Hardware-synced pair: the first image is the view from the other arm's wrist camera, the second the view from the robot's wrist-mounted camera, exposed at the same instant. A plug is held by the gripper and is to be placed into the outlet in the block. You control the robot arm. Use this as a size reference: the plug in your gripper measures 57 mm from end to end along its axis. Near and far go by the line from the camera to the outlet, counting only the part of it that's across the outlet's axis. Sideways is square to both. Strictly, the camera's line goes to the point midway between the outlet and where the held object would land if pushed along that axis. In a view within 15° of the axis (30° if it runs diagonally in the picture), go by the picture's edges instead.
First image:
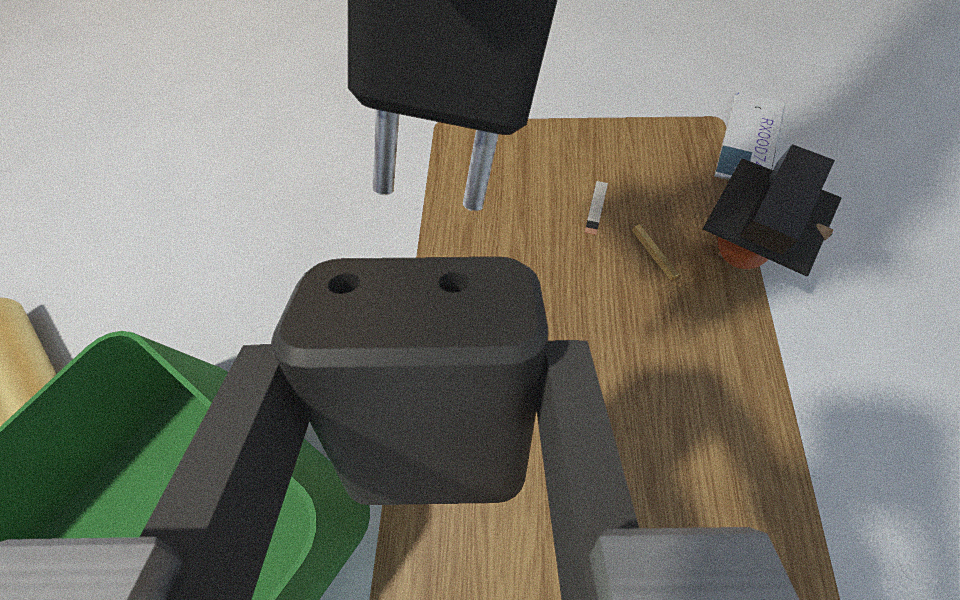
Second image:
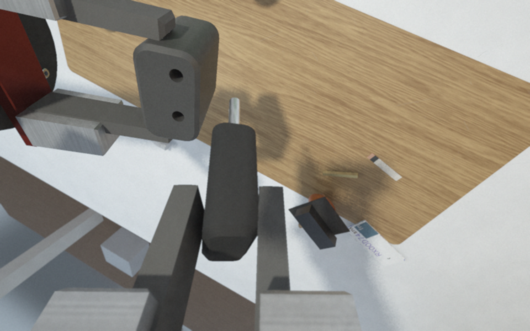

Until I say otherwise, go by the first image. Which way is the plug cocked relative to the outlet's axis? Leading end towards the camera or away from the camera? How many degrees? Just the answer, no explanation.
4° towards
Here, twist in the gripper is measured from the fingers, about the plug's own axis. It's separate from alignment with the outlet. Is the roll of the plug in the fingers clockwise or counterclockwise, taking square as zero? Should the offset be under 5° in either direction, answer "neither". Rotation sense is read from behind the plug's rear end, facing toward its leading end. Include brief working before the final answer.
Across its leading end, its midline runs from [372, 190] to [482, 209]
Square in the fingers, that would run from [371, 195] to [480, 204]
So it's rolled about 12° clockwise
Final answer: Clockwise
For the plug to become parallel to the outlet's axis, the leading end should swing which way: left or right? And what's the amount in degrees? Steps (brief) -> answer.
Leading end at [428, 200]
30 mm back along its center line: [449, 35]
If it were straight, that would be at [412, 34]
The difference has a component of 38.2 px right
At about 6.02 px/mm, that's 38.2 / 6.02 = 6.3 mm
Its rear end leans asin(6.3 / 30) = 12° that way, so its leading end points left
Final answer: 12° right
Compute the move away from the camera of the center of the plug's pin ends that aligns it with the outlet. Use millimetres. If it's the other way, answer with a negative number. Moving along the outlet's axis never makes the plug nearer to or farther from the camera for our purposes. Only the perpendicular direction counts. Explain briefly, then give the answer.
The first image: leading end at [428, 200], outlet at [399, 282]
The second image: leading end at [232, 117], outlet at [177, 97]
Let g be the gap along the axis, d the offset away from the first image's camera, and s the offset to the right in the first image
s ≈ 7.5 mm
In the first image it looks 16.2 mm out along the axis: 0.77 g + 0.63 d - 0.04 s = 16.2
In the second image it looks -5.5 mm out along the axis: 0.55 g - 0.51 d + 0.67 s = -5.5
Solving: g = 2.4 mm, d = 23.2 mm
Final answer: -23.2
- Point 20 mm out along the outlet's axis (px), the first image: [379, 173]
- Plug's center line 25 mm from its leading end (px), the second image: [230, 163]
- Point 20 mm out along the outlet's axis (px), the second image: [161, 123]
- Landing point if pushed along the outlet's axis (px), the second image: [232, 115]
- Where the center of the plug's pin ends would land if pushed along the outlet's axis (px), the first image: [429, 209]
